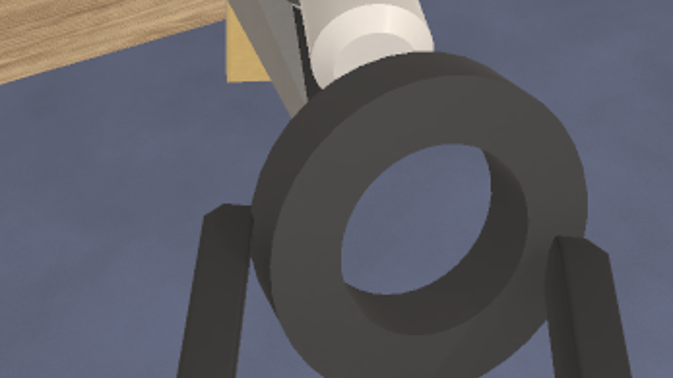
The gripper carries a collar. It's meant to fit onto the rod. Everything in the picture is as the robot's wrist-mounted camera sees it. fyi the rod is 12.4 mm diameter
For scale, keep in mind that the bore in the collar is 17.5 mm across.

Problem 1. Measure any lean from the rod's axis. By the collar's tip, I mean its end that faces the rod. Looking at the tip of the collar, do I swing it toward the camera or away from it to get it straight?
Toward

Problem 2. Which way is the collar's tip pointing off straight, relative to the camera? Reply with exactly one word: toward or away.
away

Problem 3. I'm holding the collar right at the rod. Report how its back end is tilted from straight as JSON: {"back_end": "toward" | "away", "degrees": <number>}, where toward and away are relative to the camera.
{"back_end": "toward", "degrees": 12}

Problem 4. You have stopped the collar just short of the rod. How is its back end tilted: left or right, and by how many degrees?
Right, 16°

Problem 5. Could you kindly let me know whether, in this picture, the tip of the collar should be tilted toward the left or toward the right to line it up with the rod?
The tip should be tilted toward the right.

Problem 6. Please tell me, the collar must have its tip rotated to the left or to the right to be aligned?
To the right.

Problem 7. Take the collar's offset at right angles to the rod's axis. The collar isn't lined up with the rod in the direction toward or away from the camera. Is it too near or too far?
Too far
